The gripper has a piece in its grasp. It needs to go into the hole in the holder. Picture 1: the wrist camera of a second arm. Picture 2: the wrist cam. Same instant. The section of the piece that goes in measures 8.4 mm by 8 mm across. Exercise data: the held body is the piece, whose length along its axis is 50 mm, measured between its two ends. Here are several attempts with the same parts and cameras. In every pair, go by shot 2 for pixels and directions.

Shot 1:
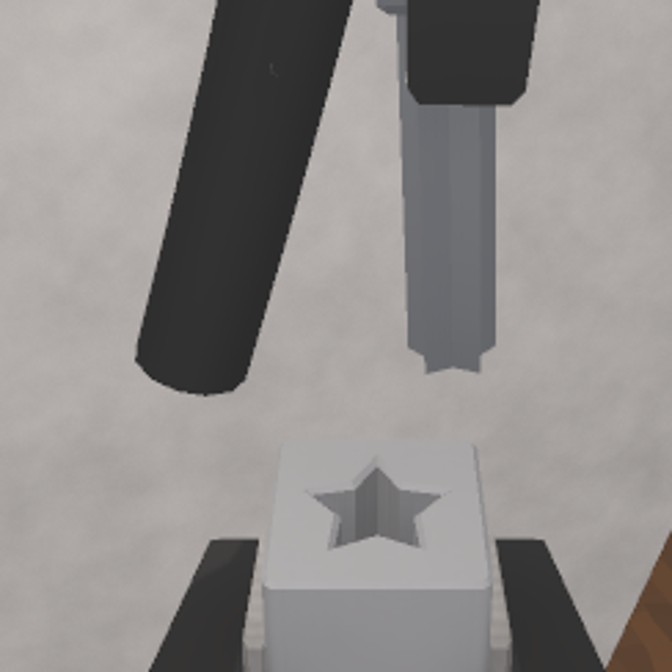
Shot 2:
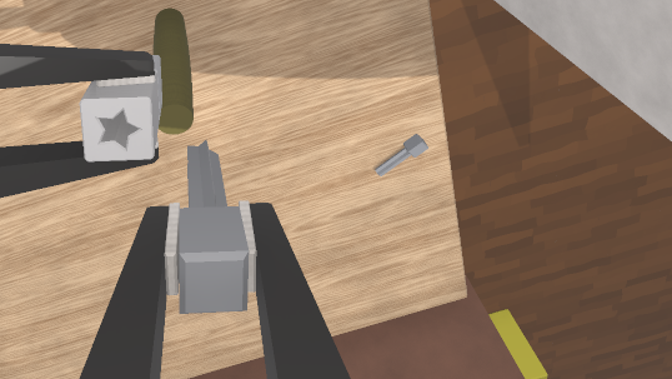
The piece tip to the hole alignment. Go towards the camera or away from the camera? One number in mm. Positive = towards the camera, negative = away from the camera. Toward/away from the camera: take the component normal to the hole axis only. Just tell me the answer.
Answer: 3.4
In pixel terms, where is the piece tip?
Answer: (201, 154)

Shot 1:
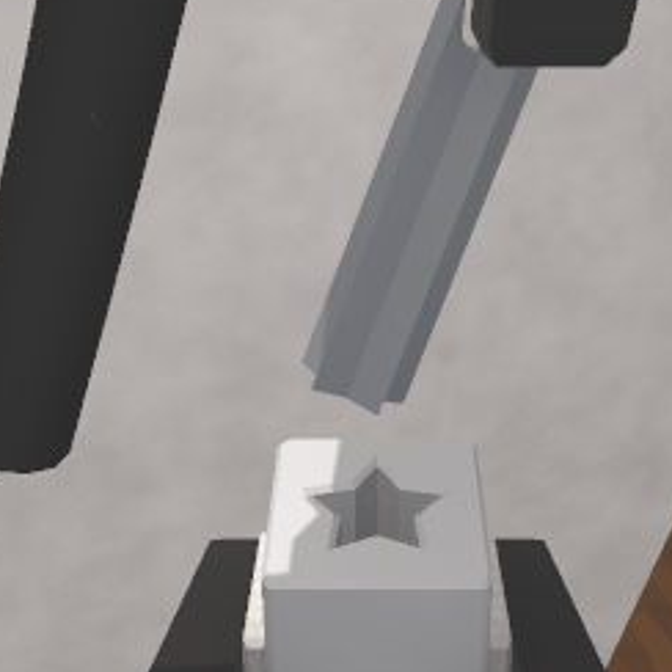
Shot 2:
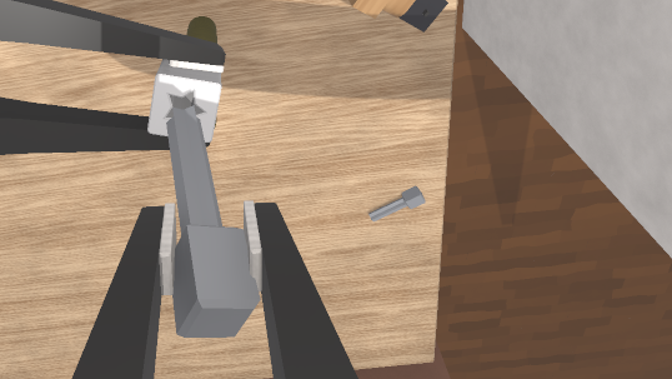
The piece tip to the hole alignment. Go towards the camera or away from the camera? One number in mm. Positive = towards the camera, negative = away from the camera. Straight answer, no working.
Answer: -2.0
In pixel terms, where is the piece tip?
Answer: (183, 117)

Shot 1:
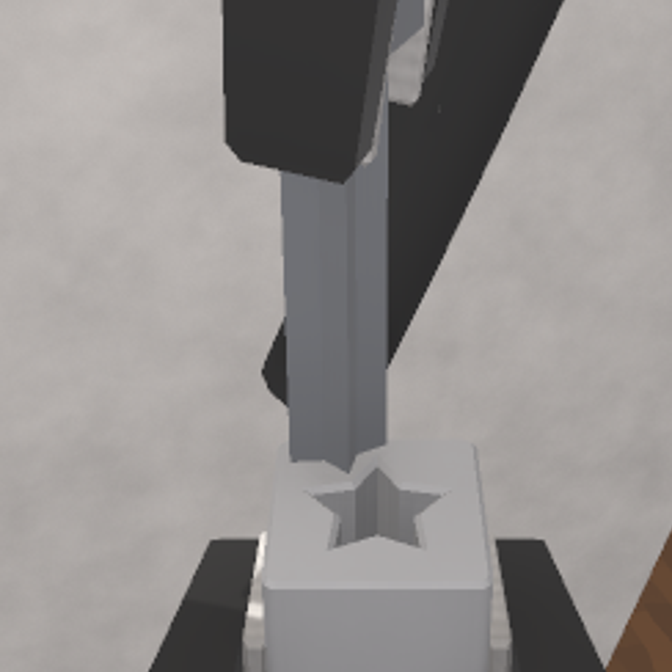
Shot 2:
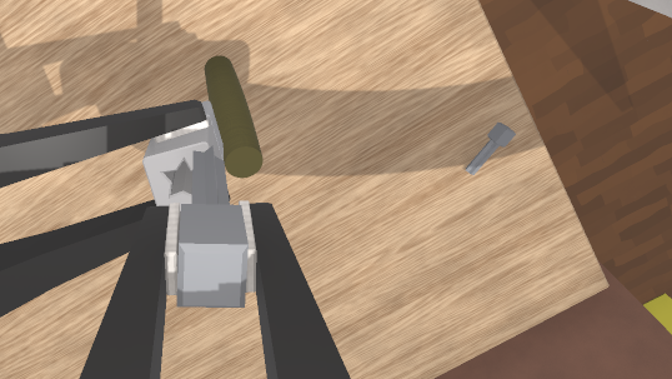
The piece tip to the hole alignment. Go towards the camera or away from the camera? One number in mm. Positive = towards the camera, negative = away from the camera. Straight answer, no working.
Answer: -6.1
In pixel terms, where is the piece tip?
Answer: (206, 160)

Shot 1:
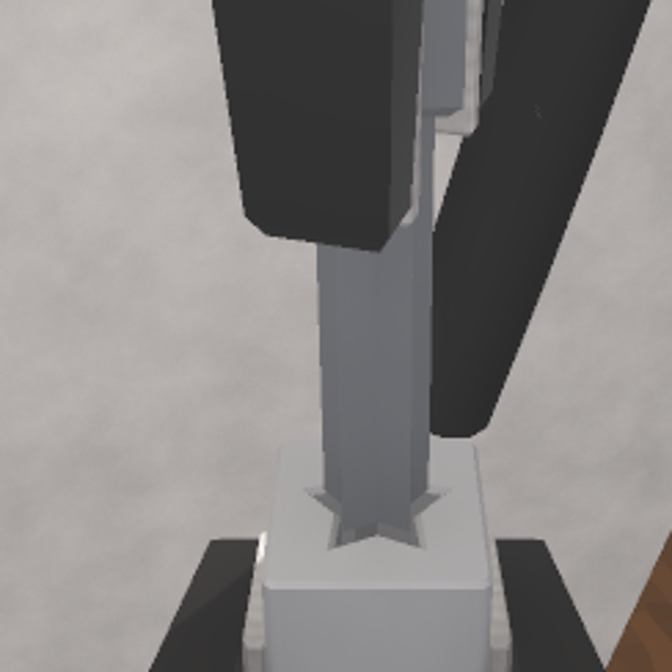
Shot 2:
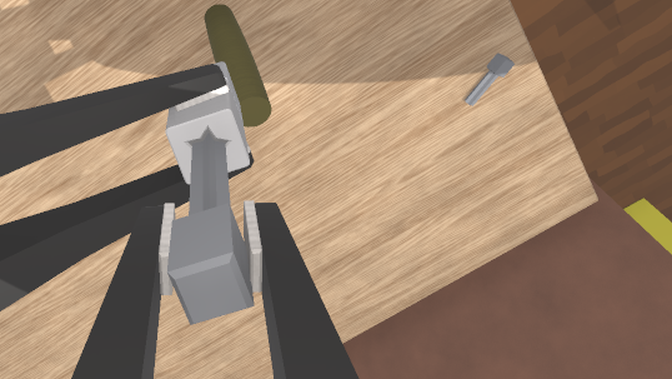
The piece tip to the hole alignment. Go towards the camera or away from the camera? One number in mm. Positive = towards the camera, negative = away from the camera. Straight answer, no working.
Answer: -0.1
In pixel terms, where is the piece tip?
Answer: (208, 148)

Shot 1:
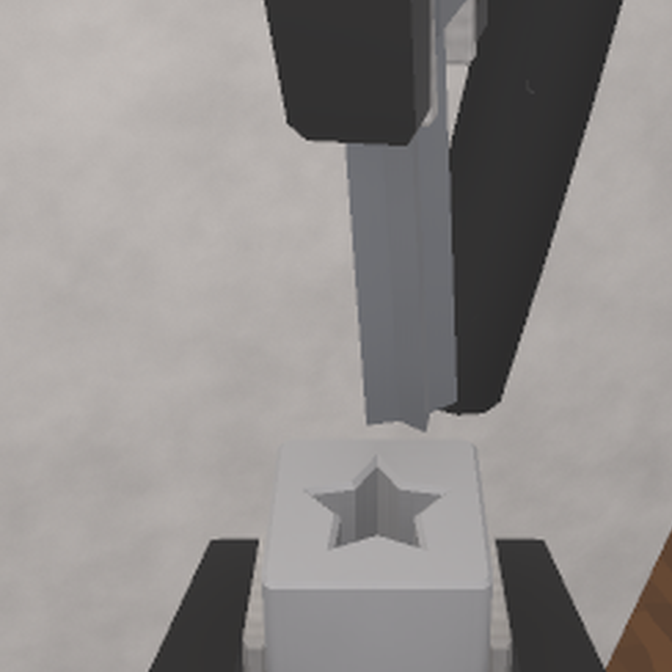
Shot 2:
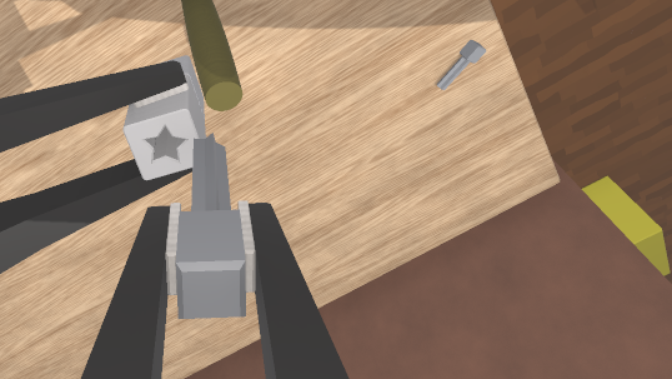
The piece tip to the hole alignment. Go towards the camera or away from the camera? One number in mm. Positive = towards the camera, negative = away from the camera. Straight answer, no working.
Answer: -1.0
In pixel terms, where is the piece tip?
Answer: (207, 147)
